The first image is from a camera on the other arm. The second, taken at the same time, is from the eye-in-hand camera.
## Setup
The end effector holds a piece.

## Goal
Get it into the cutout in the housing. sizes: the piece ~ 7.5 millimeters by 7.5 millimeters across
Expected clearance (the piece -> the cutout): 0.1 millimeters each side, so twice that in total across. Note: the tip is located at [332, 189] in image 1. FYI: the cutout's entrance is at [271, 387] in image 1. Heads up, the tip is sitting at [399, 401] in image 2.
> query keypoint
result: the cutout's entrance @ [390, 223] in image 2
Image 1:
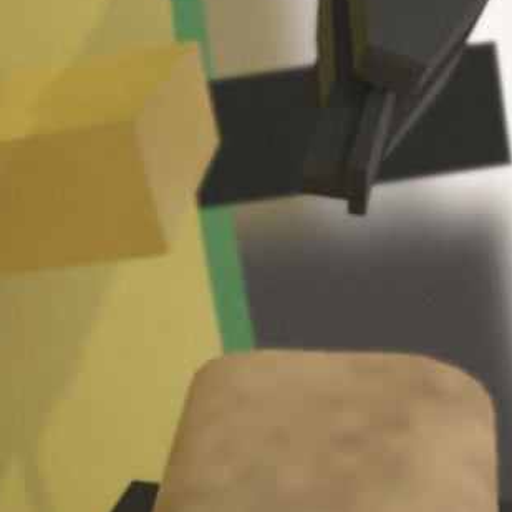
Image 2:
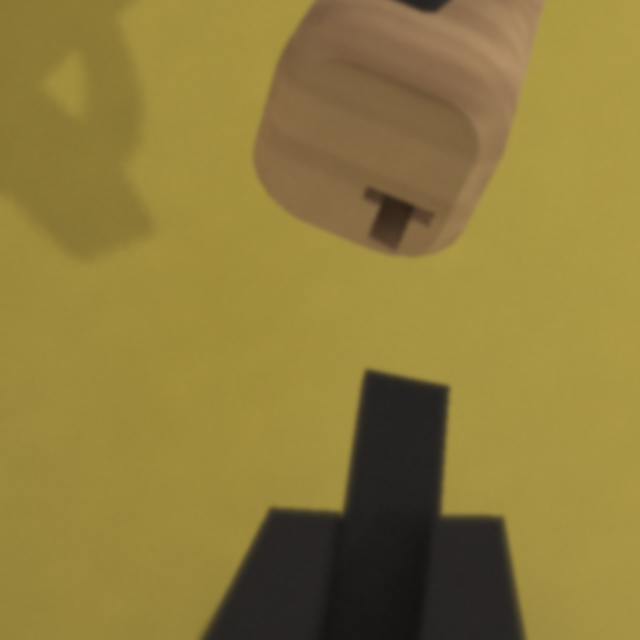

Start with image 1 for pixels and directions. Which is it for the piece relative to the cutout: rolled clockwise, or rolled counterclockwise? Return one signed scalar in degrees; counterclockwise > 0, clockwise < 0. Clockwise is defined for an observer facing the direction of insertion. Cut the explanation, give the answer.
+6

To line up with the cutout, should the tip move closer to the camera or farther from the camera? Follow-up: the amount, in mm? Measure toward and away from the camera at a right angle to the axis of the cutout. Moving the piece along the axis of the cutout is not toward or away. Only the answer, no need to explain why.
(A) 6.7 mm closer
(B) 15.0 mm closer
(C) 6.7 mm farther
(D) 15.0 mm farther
C

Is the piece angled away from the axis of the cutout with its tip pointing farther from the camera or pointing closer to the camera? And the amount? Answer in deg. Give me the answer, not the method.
farther, 8 deg

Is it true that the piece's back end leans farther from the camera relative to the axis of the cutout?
no

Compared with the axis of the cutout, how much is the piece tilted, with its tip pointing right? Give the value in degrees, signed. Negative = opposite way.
-3

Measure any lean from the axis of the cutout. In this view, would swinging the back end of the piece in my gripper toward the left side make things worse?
No
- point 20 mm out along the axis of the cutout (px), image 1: [301, 251]
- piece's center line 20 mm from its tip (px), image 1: [365, 85]
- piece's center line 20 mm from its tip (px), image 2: [378, 598]
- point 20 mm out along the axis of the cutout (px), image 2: [339, 366]
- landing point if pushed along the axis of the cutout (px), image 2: [452, 223]
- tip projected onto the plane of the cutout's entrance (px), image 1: [300, 345]

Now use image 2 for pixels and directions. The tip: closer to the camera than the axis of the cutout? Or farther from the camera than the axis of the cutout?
closer
